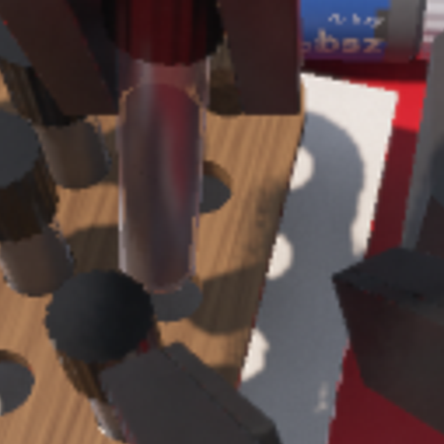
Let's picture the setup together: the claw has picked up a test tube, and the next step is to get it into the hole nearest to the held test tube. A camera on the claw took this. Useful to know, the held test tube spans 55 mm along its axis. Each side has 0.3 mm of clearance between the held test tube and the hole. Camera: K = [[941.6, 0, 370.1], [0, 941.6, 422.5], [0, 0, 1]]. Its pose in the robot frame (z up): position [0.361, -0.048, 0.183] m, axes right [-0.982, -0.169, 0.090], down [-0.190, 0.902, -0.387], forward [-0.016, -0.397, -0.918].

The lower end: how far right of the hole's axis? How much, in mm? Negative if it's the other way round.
-0.8
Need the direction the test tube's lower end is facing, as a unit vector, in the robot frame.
[0.08, 0.21, -0.97]
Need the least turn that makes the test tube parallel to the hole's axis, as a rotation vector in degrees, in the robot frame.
[-12, 5, 0]
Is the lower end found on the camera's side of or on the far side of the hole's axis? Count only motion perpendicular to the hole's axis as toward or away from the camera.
camera's side
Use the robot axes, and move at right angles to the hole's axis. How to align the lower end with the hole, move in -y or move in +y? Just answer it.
-y
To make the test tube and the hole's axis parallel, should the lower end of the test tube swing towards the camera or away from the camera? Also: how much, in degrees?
away, 9 degrees
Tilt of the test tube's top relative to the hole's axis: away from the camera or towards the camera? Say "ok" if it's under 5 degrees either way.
away
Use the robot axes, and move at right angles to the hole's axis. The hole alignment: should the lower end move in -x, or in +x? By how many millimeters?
+x, 0.9 mm
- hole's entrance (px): (168, 291)
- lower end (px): (158, 268)
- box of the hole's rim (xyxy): [132, 261, 203, 322]
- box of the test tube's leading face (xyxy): [124, 244, 191, 293]
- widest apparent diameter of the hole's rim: 71 px
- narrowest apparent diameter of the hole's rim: 60 px
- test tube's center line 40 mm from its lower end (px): (163, 45)
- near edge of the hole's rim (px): (174, 321)
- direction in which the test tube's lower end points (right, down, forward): [-0.20, 0.55, 0.81]
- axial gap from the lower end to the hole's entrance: 13.8 mm
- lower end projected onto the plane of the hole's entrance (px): (167, 311)
